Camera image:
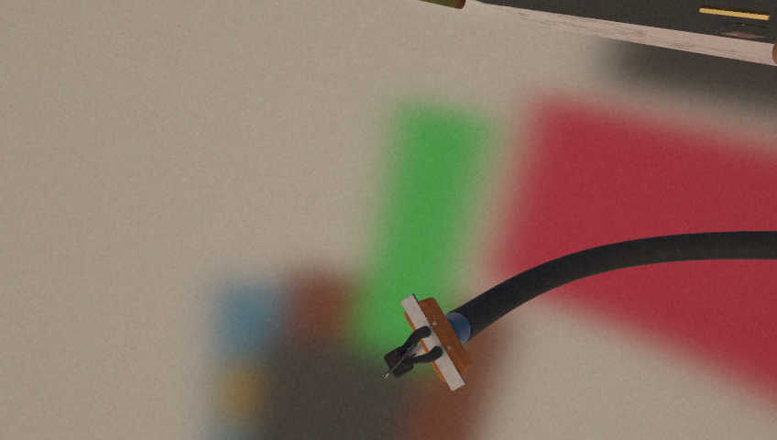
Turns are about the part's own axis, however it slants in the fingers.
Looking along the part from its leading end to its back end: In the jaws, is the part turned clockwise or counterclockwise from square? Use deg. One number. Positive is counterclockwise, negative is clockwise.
+16
